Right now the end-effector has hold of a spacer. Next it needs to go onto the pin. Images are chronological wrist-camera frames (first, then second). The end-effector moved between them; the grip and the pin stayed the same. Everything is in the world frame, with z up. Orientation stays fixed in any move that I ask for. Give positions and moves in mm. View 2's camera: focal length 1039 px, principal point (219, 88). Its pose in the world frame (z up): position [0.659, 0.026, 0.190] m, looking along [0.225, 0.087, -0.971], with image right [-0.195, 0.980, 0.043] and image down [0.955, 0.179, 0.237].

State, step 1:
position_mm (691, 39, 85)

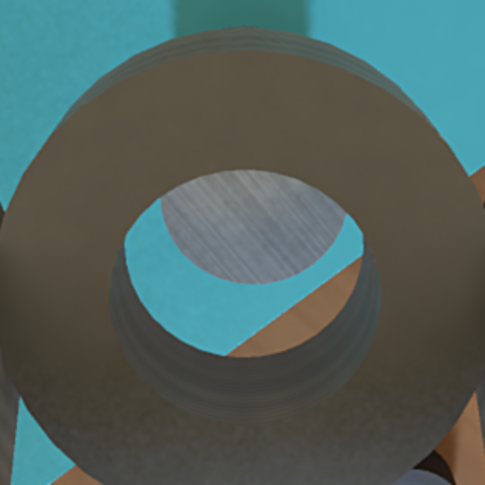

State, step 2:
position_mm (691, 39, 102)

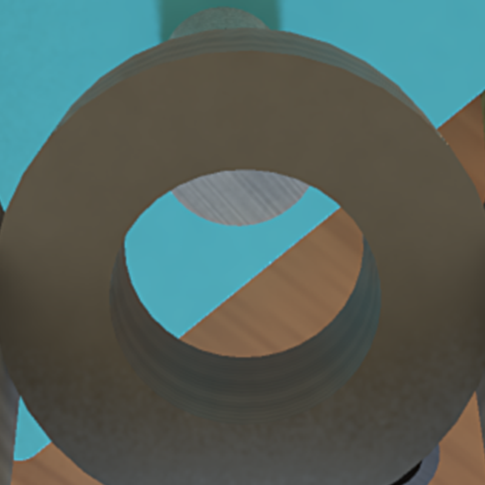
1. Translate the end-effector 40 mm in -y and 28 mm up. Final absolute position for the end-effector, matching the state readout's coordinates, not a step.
(691, -1, 130)

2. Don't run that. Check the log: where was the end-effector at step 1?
(691, 39, 85)
